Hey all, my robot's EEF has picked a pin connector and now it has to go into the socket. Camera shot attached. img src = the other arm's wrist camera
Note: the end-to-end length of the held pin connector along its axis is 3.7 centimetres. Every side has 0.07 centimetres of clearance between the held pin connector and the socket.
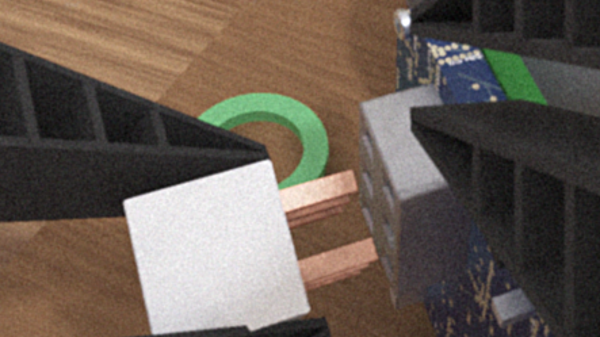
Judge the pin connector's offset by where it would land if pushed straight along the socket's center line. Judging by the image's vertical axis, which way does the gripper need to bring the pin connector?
Up
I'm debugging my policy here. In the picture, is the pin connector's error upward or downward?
Downward
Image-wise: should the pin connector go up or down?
Up
